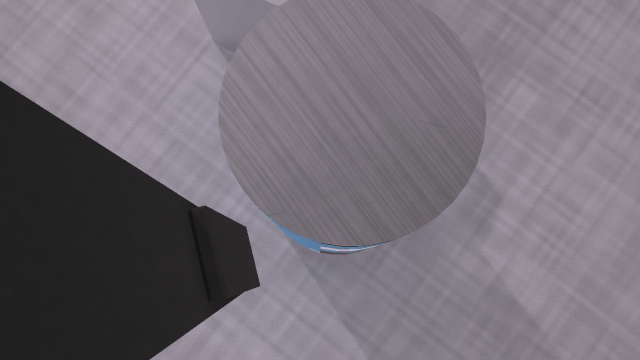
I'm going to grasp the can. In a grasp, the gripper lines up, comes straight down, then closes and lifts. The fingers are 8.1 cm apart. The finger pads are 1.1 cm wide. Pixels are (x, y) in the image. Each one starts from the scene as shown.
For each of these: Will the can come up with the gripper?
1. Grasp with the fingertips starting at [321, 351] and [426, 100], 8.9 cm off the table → No.
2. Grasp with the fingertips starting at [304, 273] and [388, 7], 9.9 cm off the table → Yes.
